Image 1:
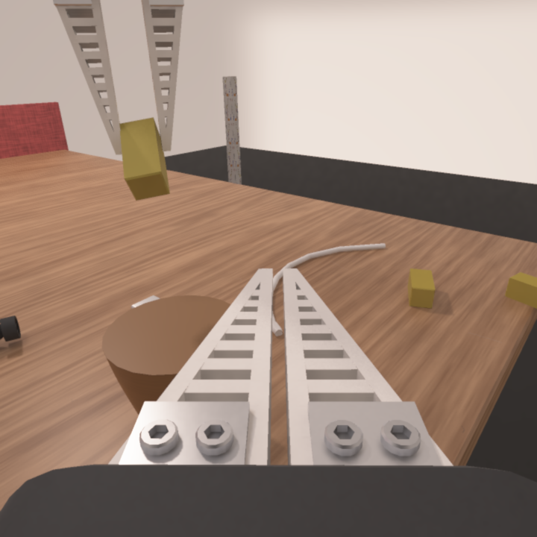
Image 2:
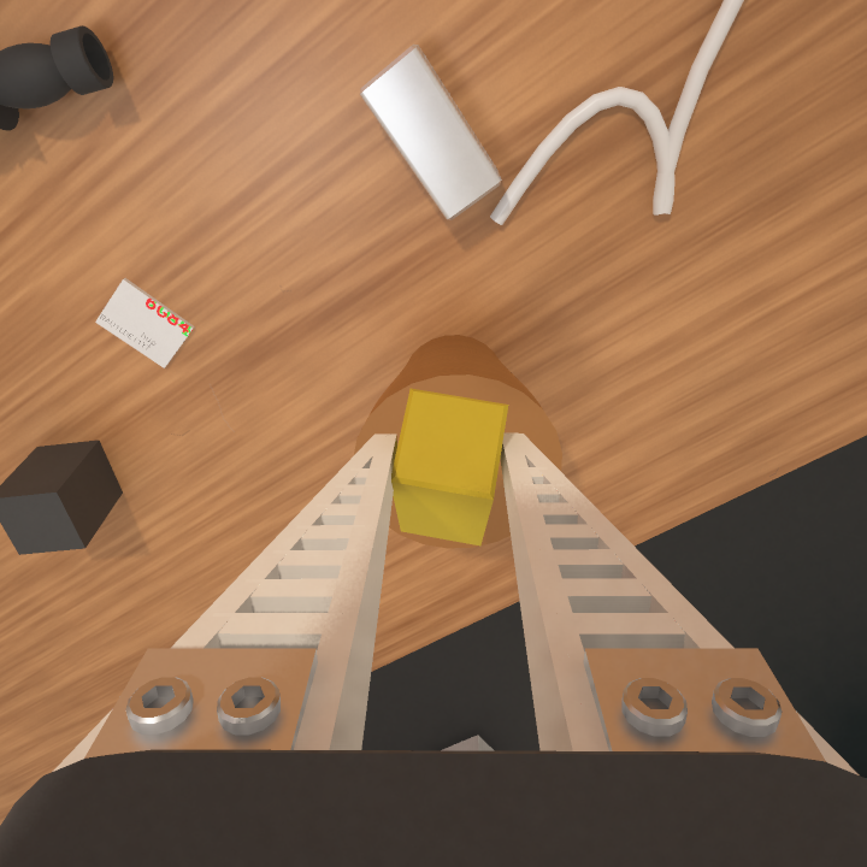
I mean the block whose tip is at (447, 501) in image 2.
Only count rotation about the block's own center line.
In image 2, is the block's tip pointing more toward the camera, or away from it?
Away
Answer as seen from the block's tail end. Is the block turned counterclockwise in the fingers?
No
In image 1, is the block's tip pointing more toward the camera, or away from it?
Toward
